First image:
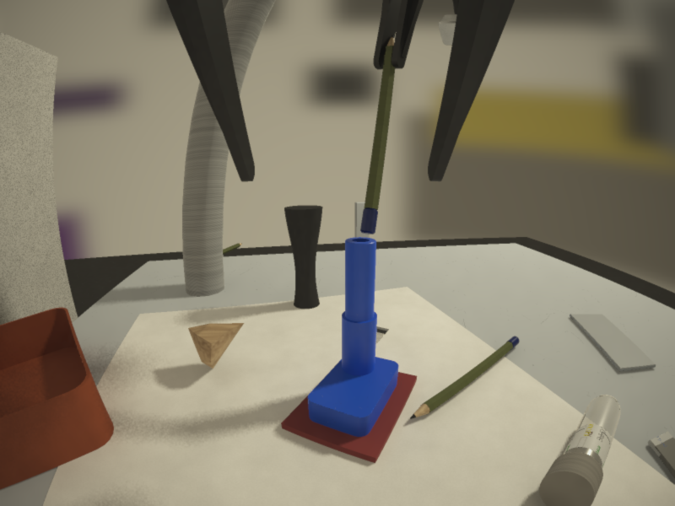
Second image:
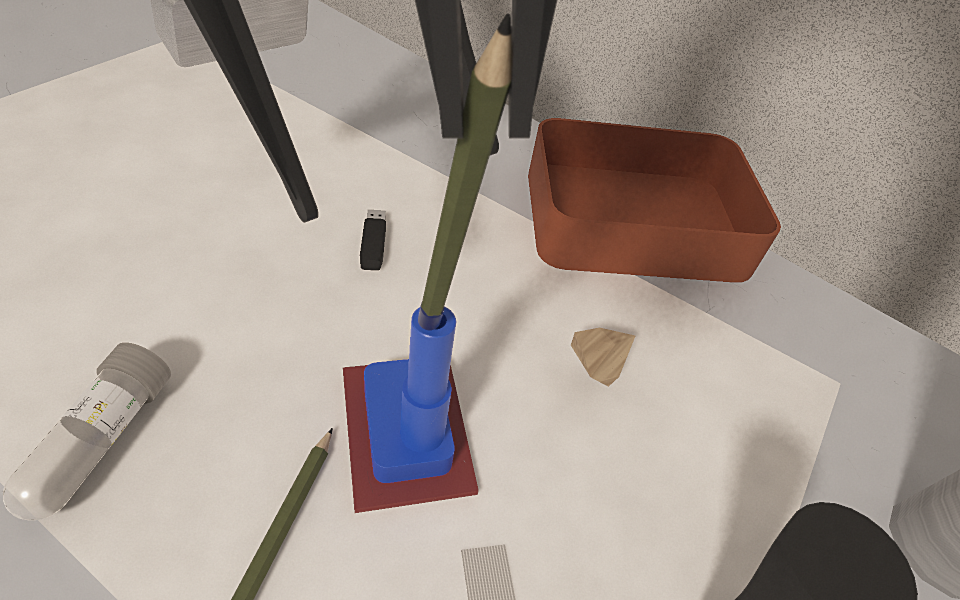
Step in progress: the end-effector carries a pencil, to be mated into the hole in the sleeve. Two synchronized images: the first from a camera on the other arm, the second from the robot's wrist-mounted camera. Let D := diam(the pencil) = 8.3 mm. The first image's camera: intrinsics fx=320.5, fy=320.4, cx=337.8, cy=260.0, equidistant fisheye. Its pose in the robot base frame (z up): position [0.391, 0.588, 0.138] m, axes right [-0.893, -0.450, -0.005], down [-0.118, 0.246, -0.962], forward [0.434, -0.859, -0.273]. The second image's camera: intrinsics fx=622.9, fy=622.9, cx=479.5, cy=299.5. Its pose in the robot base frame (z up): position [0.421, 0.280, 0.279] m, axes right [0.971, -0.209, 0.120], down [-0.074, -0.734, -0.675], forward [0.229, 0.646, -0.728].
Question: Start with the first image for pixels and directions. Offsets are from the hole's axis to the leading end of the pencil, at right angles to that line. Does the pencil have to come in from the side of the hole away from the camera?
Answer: Yes
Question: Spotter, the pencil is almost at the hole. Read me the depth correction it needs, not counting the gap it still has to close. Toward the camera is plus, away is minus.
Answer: +1.9 mm
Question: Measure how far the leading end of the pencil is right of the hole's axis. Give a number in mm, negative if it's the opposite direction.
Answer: 3.6
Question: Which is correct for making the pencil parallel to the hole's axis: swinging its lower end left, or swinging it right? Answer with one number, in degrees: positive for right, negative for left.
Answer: 7.5
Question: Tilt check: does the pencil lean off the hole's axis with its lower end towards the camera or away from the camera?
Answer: towards
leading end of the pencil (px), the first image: (367, 233)
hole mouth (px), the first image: (360, 240)
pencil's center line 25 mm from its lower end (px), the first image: (373, 189)
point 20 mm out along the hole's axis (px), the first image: (361, 203)
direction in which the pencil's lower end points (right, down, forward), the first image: [-0.15, 0.99, -0.01]
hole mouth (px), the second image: (434, 319)
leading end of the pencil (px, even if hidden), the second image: (428, 320)
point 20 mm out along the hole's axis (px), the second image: (437, 282)
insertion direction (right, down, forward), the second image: [-0.12, 0.67, 0.73]
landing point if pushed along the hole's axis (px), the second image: (428, 326)
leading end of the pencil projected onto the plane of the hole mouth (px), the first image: (367, 239)
